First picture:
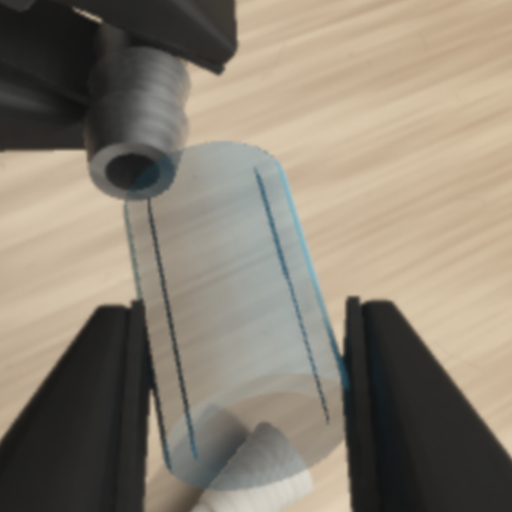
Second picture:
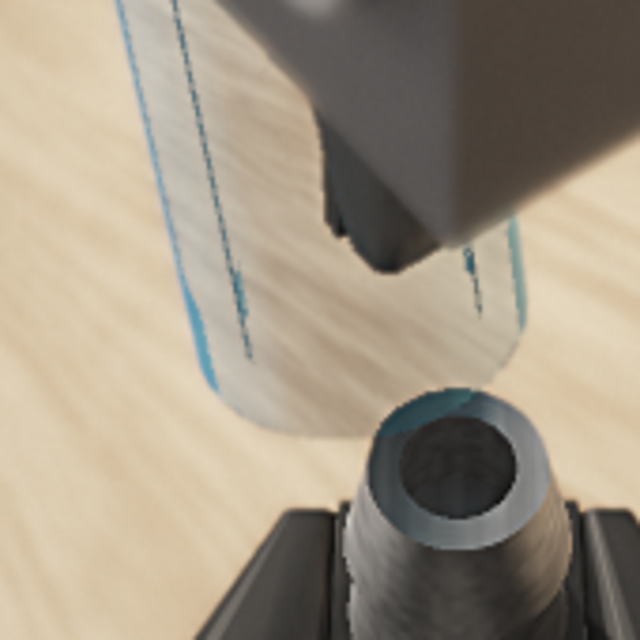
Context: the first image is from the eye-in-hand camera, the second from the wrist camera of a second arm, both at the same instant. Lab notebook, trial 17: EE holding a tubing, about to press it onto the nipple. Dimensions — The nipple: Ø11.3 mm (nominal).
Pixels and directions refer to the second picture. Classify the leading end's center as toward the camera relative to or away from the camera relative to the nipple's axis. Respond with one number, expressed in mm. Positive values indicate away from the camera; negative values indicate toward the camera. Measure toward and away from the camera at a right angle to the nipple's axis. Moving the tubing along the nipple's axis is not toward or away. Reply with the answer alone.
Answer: 6

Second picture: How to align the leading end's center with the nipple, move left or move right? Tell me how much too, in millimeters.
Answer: right, 4 mm

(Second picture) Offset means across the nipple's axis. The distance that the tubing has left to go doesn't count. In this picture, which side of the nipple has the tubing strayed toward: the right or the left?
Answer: It has strayed toward the left.

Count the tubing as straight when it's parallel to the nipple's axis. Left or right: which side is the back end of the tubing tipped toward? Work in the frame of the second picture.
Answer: Left

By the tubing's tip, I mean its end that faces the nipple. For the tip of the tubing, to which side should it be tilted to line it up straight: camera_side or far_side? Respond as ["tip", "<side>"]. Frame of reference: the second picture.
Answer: ["tip", "far_side"]
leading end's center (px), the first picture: (205,197)
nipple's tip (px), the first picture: (132,172)
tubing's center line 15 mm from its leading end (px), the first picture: (236,327)
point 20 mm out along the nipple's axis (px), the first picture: (117,347)
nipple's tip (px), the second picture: (458,466)
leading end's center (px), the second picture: (362,317)
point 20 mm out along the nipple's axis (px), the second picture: (458,185)
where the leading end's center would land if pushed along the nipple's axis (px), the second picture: (364,362)
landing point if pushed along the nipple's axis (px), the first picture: (206,169)

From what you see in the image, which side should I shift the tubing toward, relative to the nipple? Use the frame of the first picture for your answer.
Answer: The left

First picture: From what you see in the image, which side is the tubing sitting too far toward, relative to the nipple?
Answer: The right
